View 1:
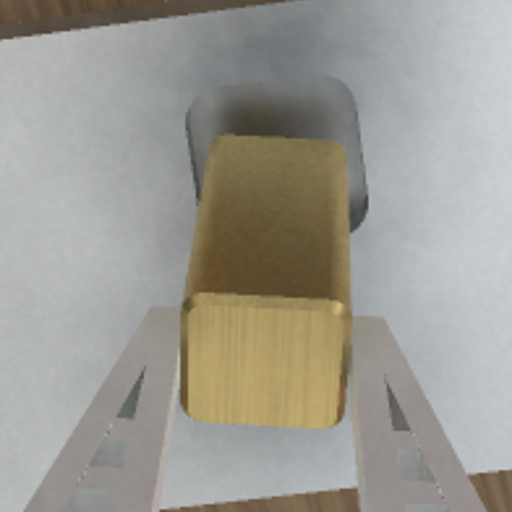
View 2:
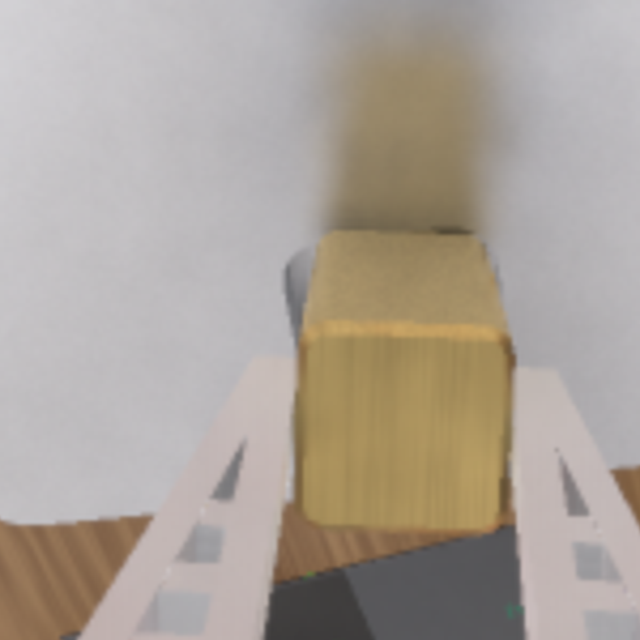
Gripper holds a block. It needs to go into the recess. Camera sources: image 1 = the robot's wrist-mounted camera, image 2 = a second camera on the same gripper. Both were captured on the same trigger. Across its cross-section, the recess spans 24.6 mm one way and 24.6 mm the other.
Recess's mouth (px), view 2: (398, 327)
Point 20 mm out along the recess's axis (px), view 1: (276, 205)
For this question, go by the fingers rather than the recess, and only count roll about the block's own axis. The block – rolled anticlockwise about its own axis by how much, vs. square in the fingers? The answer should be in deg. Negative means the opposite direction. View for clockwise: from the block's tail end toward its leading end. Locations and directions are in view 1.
0
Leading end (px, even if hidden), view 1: (275, 192)
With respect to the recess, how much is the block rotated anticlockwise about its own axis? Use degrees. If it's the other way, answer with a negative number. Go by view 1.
-10
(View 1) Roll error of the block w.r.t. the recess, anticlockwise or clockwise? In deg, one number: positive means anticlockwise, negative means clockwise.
-10
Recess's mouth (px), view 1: (277, 163)
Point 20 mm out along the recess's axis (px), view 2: (394, 436)
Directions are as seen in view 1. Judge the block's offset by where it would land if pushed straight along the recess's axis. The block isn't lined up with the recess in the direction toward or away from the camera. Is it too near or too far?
Too far
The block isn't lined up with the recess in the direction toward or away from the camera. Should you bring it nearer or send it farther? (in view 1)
Nearer
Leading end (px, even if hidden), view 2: (399, 314)
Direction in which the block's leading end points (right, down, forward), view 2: [-0.01, -0.11, 0.99]
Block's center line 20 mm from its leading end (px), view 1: (269, 280)
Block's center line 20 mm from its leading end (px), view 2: (401, 372)
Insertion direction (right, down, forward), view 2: [0.02, -0.39, 0.92]
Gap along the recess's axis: 0.28 cm
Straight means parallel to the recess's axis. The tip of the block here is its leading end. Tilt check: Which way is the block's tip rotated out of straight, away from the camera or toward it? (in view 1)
The tip is rotated 17° toward the camera.
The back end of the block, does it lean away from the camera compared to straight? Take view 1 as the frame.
Yes
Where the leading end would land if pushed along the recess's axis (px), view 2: (400, 301)
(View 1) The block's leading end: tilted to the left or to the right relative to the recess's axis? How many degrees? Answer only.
Right, 1 degree
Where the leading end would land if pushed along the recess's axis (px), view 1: (276, 186)
